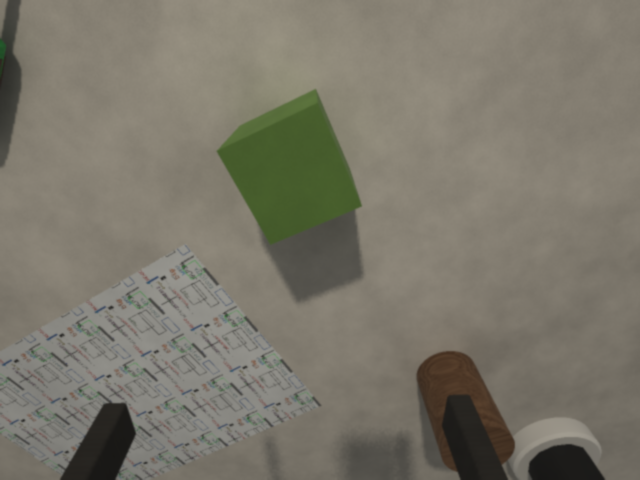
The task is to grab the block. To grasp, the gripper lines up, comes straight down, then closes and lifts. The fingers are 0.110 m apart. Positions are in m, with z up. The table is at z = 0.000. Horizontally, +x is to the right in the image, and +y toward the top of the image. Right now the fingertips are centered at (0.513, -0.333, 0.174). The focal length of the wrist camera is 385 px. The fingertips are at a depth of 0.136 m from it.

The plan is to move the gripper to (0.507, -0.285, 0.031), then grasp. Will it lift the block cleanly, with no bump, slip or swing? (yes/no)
yes
